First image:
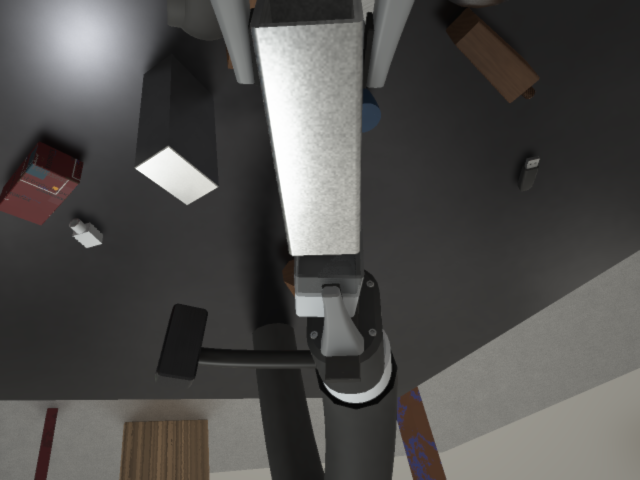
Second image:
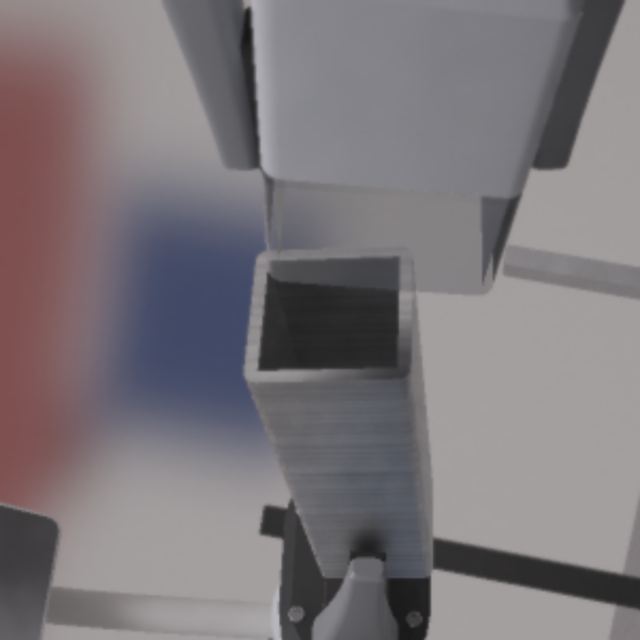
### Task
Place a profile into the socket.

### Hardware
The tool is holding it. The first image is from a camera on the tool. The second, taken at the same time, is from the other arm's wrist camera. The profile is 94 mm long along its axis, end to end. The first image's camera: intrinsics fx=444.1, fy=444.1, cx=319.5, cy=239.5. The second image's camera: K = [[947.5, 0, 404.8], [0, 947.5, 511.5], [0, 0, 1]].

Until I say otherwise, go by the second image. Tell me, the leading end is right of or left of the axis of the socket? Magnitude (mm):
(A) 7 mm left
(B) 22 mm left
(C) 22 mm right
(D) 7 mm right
A
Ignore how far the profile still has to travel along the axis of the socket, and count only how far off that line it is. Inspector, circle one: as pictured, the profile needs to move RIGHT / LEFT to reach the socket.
Right
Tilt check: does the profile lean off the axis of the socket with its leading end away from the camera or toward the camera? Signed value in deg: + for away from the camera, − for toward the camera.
+5
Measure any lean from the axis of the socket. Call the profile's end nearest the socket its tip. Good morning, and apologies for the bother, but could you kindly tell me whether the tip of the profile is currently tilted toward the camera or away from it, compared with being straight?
Away
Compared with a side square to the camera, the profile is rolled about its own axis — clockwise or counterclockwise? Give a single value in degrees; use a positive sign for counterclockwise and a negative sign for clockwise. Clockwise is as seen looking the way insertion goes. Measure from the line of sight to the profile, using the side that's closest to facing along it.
+13
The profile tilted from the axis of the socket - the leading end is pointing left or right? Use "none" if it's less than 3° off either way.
left
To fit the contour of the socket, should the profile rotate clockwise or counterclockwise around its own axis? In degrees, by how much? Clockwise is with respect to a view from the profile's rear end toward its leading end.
0°
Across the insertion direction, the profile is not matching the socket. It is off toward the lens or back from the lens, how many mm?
Toward the lens, 4 mm.
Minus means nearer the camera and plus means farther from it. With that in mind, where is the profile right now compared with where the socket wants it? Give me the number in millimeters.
-4 mm
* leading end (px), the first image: [324, 228]
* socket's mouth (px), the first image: [329, 247]
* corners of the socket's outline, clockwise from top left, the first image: [299, 221], [358, 222], [360, 275], [297, 274]
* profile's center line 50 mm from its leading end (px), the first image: [317, 133]
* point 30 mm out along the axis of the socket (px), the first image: [332, 213]
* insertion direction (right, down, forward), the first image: [-0.03, 0.52, 0.85]
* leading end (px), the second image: [330, 312]
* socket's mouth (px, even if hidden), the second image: [384, 195]
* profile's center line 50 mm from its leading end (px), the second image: [360, 447]
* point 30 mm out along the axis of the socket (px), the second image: [371, 302]
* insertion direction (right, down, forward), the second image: [0.10, -0.35, -0.93]
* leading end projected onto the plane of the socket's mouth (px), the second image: [335, 209]
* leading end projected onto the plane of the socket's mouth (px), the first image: [322, 260]
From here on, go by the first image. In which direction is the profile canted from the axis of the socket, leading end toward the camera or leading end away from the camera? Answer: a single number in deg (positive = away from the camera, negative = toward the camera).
-9
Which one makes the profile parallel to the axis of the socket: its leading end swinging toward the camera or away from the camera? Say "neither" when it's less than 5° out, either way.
away
